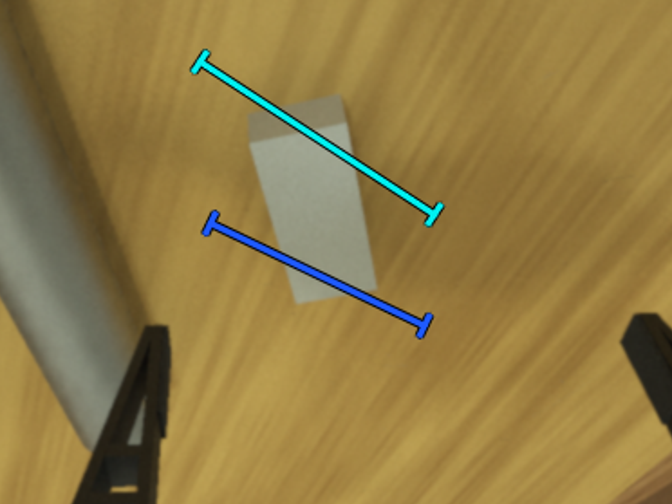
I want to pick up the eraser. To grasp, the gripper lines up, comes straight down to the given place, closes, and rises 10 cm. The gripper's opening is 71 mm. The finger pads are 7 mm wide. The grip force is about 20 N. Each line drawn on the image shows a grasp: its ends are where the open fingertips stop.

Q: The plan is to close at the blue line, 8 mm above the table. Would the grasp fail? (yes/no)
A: yes
